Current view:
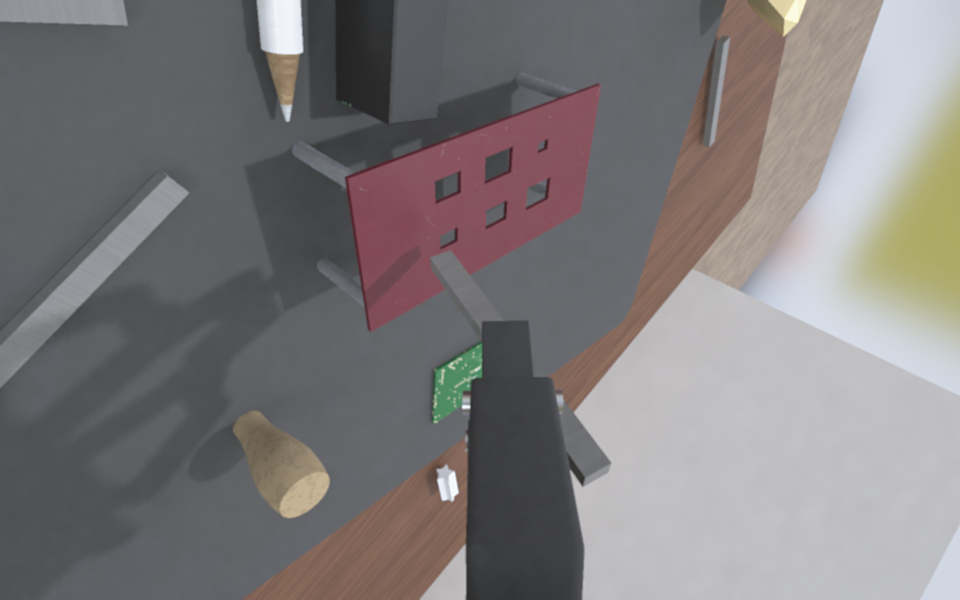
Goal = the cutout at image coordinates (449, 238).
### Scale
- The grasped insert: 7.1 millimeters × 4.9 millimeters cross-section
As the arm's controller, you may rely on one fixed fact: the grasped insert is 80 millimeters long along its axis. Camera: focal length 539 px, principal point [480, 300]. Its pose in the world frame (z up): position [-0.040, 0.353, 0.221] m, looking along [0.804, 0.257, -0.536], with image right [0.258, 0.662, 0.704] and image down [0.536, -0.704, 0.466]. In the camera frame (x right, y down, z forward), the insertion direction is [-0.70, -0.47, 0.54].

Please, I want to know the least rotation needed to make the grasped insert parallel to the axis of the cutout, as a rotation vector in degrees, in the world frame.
[-17, 1, 0]
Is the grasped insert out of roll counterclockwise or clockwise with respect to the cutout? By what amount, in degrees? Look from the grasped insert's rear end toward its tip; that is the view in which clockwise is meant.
counterclockwise, 6°
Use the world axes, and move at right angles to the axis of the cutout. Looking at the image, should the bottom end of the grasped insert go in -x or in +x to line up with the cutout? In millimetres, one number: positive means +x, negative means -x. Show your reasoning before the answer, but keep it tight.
Move down in the image ≈ -7.1 mm, along [0.36, -0.93, 0.00]
Move away from the camera ≈ 10.2 mm, along [0.93, 0.36, 0.00]
x: -7.1 × 0.36 + 10.2 × 0.93 = 6.9 mm
Answer: 6.9
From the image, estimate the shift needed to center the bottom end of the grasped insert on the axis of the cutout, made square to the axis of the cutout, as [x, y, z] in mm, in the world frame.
[7.0, 10.3, 0.0]
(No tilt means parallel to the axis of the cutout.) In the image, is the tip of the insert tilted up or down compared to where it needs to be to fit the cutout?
up
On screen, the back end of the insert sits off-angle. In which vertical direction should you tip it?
Up
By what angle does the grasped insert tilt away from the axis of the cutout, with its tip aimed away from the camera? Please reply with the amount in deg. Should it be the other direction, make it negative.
7
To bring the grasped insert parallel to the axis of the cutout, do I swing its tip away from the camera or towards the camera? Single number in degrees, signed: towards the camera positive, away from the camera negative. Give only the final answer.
7
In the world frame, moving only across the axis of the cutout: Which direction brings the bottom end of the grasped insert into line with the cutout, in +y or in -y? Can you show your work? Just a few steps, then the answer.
Move down in the image ≈ -7.1 mm, along [0.36, -0.93, 0.00]
Move away from the camera ≈ 10.2 mm, along [0.93, 0.36, 0.00]
y: -7.1 × -0.93 + 10.2 × 0.36 = 10.3 mm
Answer: +y
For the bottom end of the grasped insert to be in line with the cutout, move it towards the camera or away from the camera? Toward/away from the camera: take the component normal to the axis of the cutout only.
away
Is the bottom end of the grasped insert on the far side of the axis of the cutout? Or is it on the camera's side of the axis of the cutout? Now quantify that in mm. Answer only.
camera's side, 10.2 mm
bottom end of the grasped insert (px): [440, 259]
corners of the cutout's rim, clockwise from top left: [440, 236], [457, 227], [457, 241], [440, 250]
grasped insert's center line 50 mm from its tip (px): [525, 377]
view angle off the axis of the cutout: 51°
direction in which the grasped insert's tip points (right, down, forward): [-0.48, -0.64, 0.60]
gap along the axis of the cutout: 9.7 mm
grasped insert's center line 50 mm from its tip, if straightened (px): [568, 341]
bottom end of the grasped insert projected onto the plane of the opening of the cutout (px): [420, 246]
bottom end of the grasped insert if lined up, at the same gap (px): [469, 250]
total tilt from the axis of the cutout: 17°
